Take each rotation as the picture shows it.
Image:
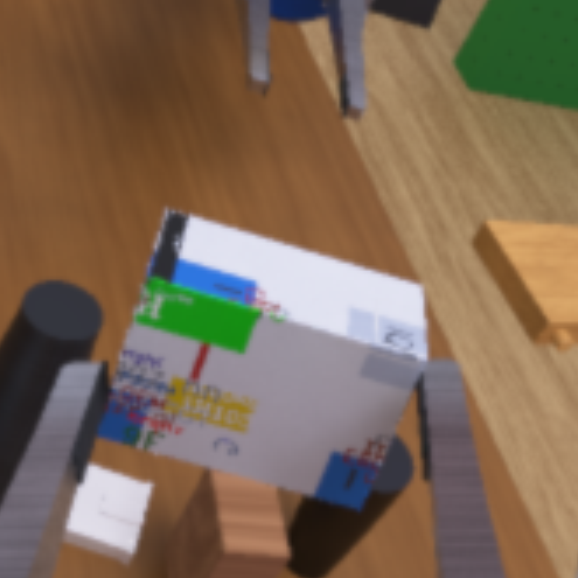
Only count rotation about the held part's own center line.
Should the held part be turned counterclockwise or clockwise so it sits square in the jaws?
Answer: Counterclockwise
